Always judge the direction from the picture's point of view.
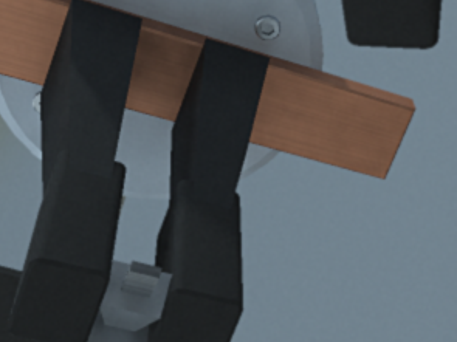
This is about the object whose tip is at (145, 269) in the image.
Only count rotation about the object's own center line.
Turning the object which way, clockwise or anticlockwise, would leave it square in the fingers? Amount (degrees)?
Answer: anticlockwise, 2.7 degrees
